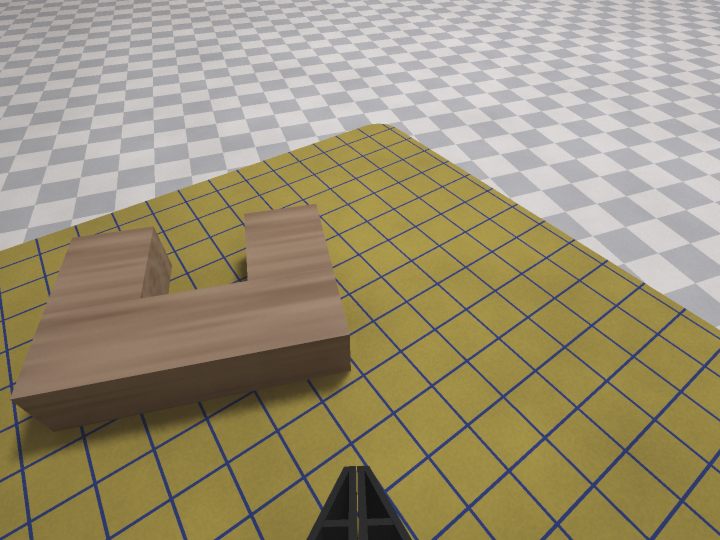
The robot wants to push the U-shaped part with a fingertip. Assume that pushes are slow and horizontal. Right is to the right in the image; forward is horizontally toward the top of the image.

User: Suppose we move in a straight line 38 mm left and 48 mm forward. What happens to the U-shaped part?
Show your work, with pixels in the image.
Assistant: The push goes from (357, 493) to (230, 316).
In the image, it goes mostly up.
The center of mass is at (204, 309).
The push's line passes right of the center of mass.
Pushing up, right of the center of mass, turns it counterclockwise.
Answer: It slides, and turns counterclockwise by about 10° (seen from above).
